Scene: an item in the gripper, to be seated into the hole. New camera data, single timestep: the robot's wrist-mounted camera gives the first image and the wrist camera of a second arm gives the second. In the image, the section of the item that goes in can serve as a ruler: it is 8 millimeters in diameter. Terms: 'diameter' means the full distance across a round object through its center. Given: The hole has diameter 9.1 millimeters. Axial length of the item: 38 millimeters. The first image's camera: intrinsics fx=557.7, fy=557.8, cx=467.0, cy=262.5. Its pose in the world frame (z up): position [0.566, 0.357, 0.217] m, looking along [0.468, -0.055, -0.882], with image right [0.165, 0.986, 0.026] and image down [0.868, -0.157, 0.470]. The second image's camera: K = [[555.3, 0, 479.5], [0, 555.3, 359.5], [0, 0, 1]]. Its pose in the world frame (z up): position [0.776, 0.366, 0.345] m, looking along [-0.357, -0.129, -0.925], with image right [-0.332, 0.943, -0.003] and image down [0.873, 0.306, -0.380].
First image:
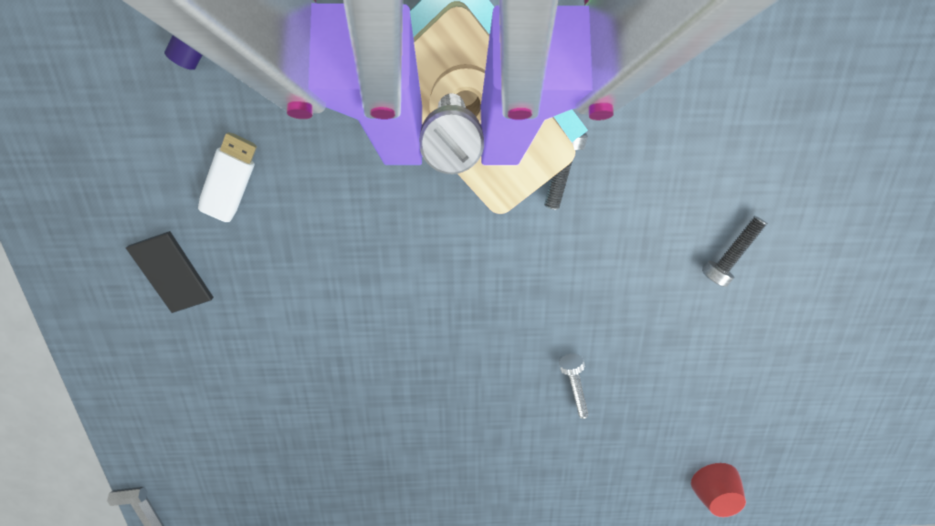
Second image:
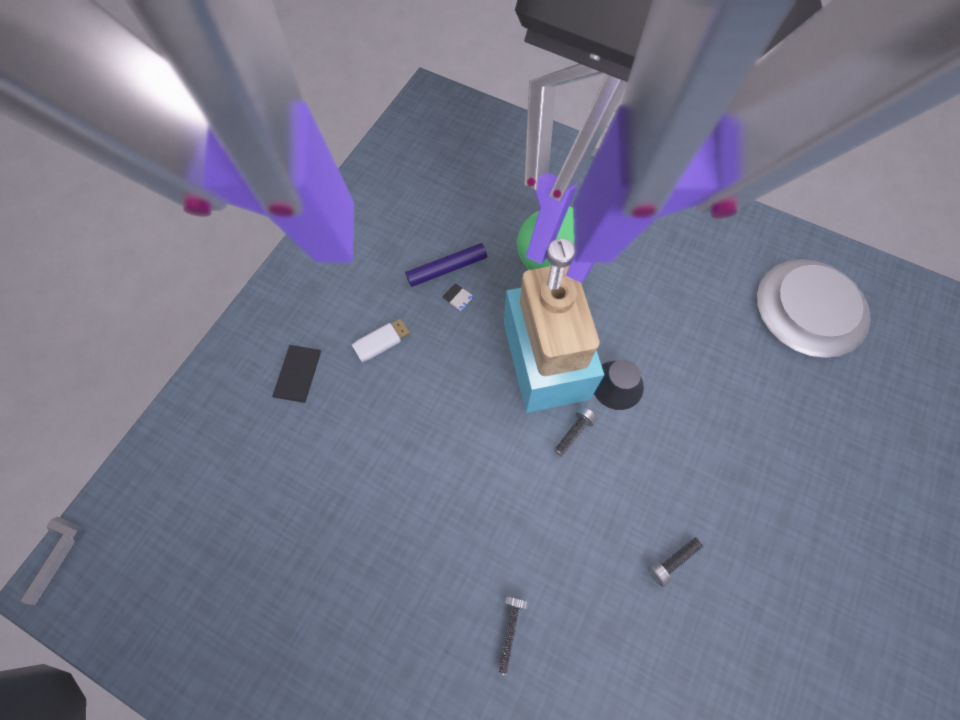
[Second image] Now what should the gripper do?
Move the item 4 mm right and 2 mm toward the camera. Then guide it straight in.
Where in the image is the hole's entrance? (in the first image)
x=466, y=106
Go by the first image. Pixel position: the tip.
x=451, y=106
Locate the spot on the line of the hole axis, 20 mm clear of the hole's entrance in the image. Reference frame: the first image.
x=467, y=123
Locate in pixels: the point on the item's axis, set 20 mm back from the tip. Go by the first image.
x=451, y=124
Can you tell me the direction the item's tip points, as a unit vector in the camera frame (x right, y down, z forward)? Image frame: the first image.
[-0.03, -0.48, 0.88]
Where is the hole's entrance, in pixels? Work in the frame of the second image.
x=558, y=291
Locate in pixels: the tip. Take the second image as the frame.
x=553, y=284
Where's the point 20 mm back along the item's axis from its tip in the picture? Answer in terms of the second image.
x=557, y=266
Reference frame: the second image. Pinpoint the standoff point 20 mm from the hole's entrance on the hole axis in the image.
x=563, y=274
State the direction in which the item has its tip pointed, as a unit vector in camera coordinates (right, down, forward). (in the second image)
[0.01, 0.37, 0.93]
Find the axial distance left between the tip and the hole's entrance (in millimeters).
3 mm
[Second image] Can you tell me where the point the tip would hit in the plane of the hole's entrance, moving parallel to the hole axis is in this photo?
x=552, y=287
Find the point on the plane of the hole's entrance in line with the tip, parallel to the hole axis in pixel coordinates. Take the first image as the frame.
x=451, y=104
